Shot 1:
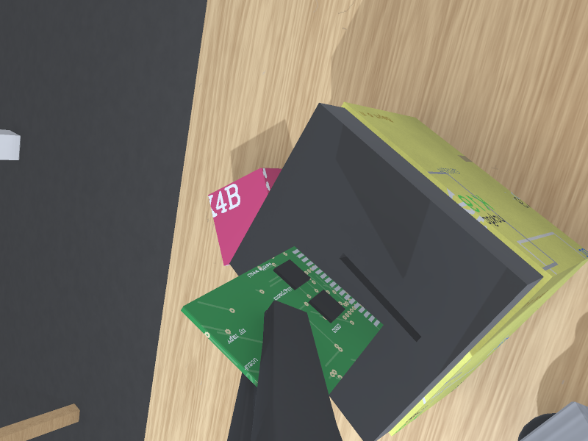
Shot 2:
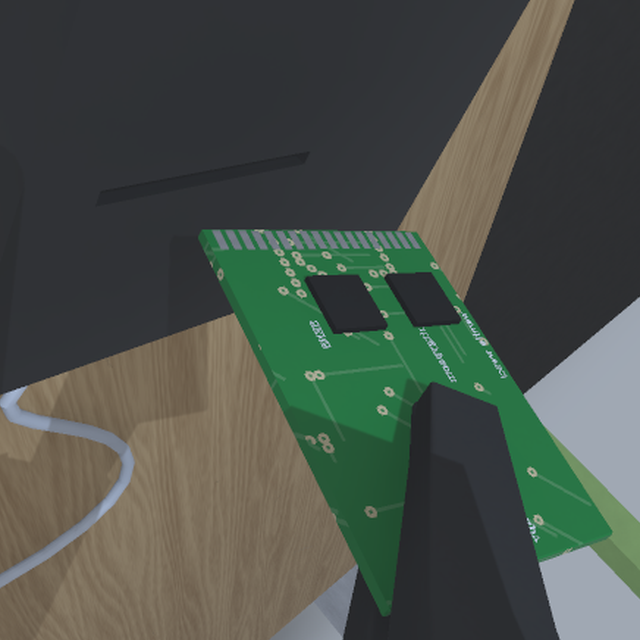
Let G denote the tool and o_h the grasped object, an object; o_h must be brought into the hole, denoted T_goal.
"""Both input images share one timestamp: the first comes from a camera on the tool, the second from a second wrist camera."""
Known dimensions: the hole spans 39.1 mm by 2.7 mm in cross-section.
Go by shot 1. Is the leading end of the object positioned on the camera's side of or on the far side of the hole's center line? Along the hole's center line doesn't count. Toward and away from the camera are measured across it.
Far side

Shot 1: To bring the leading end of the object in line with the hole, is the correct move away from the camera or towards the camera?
Towards
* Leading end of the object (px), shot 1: (336, 285)
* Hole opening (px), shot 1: (377, 295)
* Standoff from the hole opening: 15 mm
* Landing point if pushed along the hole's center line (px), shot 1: (362, 279)
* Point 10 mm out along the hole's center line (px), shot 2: (256, 220)

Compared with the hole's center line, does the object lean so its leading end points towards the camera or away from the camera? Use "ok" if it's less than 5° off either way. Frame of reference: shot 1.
Away

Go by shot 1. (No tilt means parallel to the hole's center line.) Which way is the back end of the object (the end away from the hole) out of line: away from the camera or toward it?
Toward it

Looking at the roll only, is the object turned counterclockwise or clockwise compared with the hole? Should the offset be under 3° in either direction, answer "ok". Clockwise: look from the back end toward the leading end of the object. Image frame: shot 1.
ok
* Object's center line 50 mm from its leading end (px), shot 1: (253, 354)
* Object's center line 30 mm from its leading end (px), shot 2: (409, 394)
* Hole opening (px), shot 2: (214, 176)
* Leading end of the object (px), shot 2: (316, 233)
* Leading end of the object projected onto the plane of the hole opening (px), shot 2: (253, 168)
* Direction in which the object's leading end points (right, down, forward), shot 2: [-0.49, -0.70, 0.52]

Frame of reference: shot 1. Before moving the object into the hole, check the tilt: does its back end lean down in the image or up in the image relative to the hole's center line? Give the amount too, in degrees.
Down, 13°

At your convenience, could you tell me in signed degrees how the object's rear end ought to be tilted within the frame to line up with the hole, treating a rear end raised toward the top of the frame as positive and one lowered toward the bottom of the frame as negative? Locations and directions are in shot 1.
+13°
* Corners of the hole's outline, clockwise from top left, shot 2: (100, 191), (310, 151), (304, 164), (95, 206)
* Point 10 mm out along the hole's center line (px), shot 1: (361, 300)

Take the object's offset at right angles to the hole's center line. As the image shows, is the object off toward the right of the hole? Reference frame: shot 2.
Yes

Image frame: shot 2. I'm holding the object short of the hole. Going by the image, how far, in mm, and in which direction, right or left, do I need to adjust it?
5 mm, left
